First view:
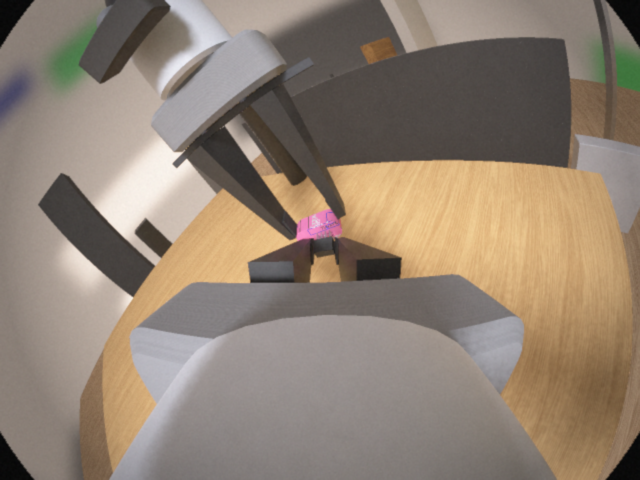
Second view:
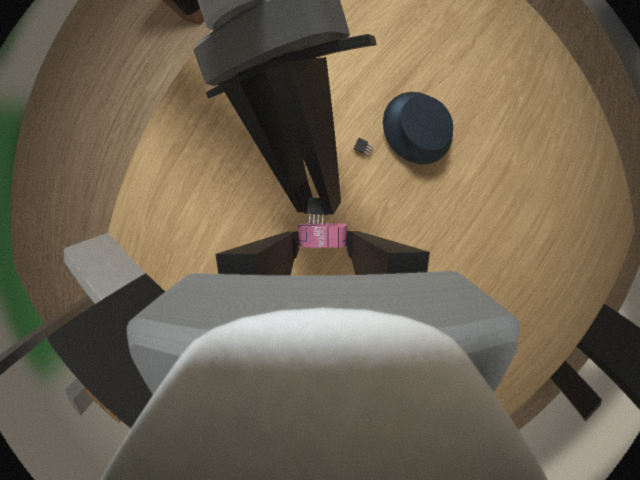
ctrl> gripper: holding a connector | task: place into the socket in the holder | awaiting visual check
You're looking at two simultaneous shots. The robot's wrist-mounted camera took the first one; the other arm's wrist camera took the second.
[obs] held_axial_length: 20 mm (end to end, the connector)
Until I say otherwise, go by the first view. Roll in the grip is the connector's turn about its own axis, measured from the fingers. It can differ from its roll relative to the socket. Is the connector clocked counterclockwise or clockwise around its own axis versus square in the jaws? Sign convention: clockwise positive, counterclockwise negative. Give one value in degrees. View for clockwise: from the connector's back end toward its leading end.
-18
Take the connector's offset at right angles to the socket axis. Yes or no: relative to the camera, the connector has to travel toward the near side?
No
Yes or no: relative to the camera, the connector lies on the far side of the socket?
No
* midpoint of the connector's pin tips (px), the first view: [323, 232]
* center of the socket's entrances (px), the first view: [326, 235]
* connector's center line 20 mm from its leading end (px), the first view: [324, 253]
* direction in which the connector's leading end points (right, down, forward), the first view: [-0.01, -0.82, 0.57]
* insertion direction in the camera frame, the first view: [-0.03, -0.70, 0.72]
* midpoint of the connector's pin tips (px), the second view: [316, 223]
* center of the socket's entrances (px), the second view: [316, 224]
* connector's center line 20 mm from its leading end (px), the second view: [318, 198]
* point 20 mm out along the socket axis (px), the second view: [316, 199]
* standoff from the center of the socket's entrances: 1 mm
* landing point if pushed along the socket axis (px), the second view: [316, 224]
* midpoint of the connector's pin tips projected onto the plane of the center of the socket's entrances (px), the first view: [323, 232]
